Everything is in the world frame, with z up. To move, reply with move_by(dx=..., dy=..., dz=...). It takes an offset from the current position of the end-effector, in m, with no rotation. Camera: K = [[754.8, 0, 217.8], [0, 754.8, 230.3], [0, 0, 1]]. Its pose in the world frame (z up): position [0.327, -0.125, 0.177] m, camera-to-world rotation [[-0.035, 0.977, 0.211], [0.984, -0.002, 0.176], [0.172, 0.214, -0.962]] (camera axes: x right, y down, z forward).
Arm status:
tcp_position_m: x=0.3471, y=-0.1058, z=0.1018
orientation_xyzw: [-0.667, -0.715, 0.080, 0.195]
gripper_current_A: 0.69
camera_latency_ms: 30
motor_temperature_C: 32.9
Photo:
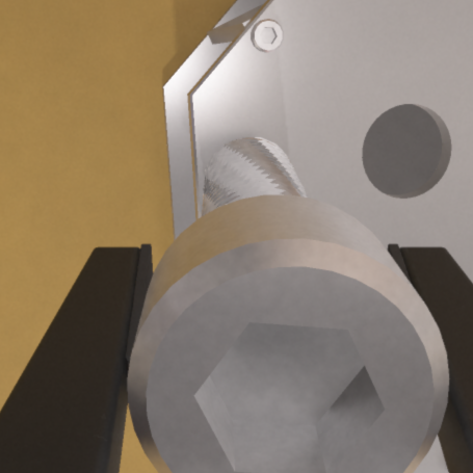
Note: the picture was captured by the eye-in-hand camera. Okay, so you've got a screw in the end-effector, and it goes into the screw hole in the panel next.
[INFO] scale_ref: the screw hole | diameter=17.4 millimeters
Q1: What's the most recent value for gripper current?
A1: 0.69 A

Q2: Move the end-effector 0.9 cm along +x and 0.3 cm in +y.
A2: move_by(dx=0.0090, dy=0.0030, dz=0.0000)

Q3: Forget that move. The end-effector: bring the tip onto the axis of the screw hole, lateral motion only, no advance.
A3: move_by(dx=-0.0053, dy=0.0298, dz=0.0000)
